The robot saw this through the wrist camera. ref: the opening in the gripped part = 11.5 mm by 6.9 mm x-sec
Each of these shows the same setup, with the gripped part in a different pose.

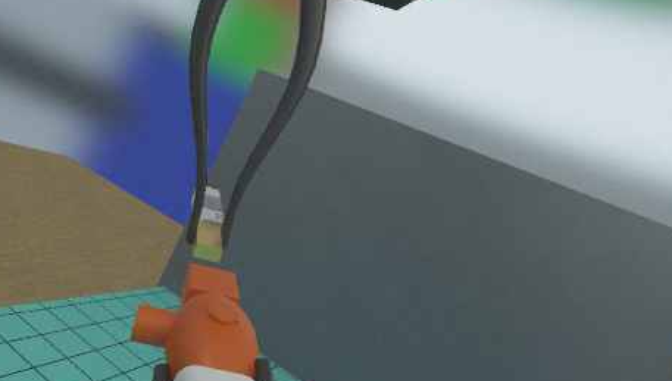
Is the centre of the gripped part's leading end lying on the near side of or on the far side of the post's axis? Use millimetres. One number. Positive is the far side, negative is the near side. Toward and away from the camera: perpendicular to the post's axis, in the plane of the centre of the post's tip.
-0.1
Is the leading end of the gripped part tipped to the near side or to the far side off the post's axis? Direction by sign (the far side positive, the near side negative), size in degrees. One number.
0
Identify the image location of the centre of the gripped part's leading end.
[208, 282]
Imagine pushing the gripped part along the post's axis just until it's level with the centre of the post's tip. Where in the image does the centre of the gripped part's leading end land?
[207, 252]
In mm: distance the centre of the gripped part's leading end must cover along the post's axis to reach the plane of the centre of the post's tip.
28.9 mm

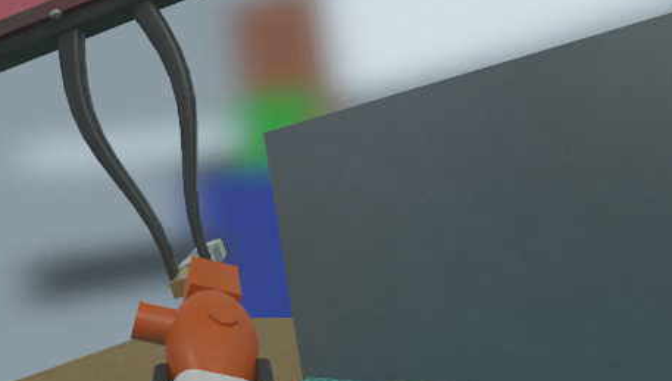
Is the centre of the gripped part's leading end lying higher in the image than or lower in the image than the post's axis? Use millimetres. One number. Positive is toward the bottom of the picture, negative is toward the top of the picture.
-7.1
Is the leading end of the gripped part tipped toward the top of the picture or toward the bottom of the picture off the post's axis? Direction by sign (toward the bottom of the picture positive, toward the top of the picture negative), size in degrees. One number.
-15
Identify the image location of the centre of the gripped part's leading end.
[211, 275]
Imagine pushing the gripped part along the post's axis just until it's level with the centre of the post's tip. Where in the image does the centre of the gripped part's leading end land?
[215, 268]
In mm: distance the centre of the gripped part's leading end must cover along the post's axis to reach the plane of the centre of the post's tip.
14.3 mm
